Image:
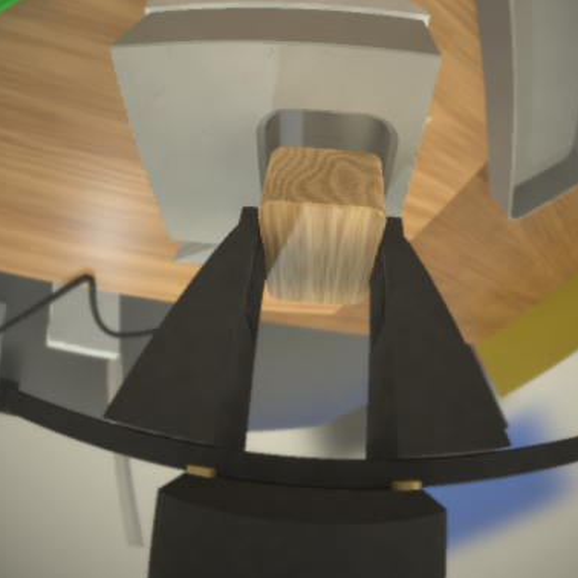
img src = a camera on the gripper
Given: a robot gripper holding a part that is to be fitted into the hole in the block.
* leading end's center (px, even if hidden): (322, 206)
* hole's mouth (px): (323, 185)
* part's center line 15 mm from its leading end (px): (319, 246)
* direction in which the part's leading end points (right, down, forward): [0.05, -0.72, 0.69]
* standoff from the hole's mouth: 8.9 mm
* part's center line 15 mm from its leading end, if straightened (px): (319, 246)
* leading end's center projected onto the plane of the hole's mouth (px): (324, 185)
